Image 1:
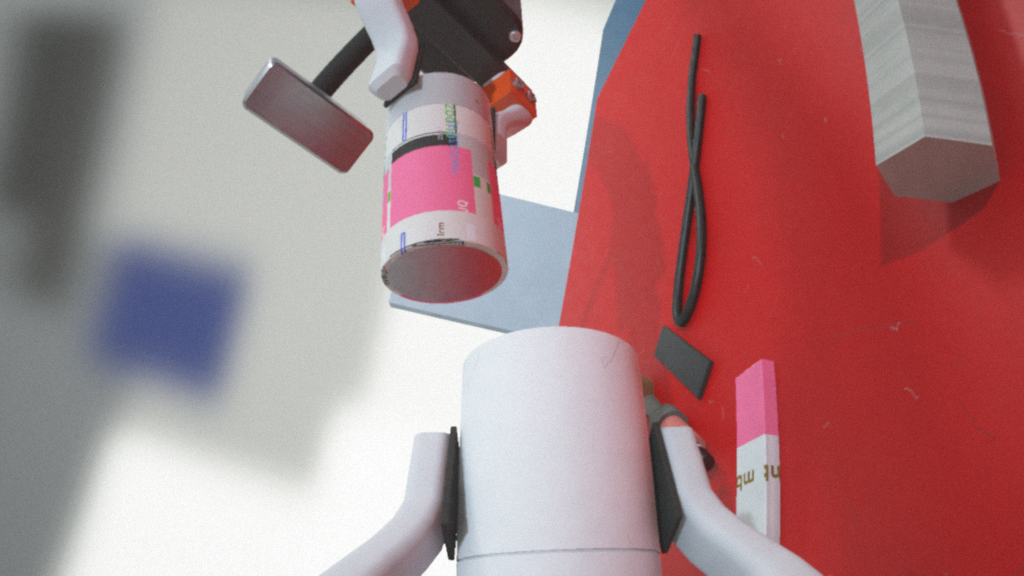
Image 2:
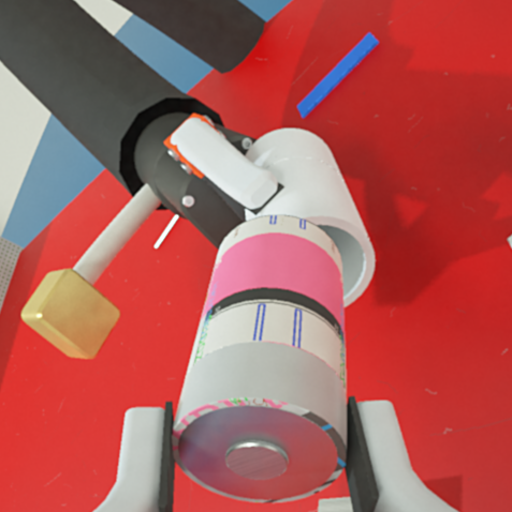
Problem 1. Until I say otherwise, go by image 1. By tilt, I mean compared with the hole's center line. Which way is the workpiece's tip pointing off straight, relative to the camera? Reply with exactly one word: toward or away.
away
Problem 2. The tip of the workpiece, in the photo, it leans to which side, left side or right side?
right
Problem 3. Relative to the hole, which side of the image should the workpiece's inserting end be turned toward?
Left
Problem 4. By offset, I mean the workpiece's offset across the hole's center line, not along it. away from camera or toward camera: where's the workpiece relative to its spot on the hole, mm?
away from camera, 2 mm
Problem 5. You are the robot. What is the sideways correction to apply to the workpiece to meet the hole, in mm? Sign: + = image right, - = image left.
+26 mm
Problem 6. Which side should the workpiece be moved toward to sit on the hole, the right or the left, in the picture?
right
